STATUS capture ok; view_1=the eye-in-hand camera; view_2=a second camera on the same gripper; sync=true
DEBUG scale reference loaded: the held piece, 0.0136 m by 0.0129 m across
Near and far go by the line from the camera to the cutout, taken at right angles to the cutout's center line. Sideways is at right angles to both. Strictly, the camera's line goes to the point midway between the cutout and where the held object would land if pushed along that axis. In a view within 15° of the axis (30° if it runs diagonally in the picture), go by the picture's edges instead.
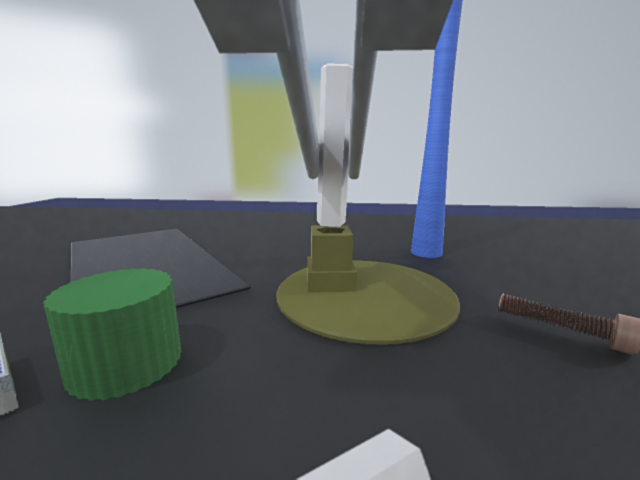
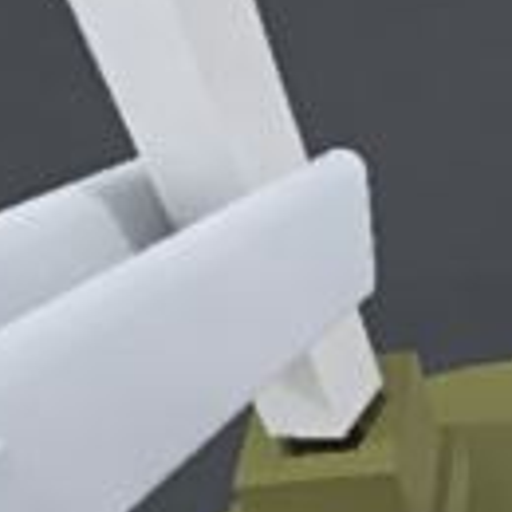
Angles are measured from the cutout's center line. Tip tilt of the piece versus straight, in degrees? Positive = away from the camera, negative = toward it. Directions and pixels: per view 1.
+4.3°
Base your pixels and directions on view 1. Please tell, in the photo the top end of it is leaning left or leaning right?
right
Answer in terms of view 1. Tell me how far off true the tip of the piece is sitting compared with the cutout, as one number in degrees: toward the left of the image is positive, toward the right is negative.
1.8°
